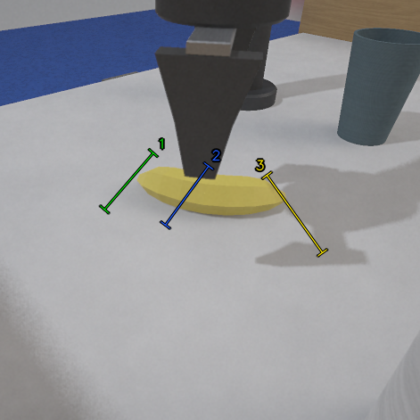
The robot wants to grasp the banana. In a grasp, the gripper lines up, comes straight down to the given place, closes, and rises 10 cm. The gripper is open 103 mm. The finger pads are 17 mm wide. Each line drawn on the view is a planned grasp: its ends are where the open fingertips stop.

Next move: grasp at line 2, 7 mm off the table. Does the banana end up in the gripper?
Yes.
